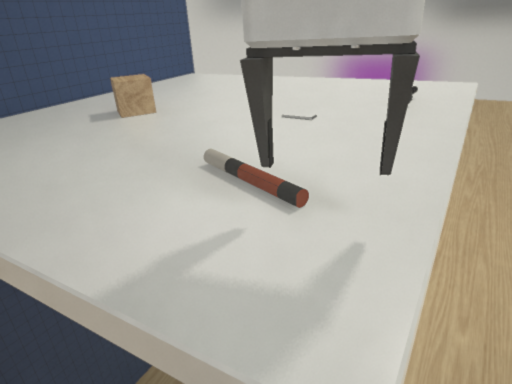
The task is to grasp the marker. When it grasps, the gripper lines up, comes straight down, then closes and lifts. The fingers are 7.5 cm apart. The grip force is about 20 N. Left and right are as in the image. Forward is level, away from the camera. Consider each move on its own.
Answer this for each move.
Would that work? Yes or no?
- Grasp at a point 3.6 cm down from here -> No
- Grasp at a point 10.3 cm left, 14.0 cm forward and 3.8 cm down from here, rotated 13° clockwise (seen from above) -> No
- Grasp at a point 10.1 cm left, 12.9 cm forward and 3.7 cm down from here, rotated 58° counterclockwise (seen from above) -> Yes
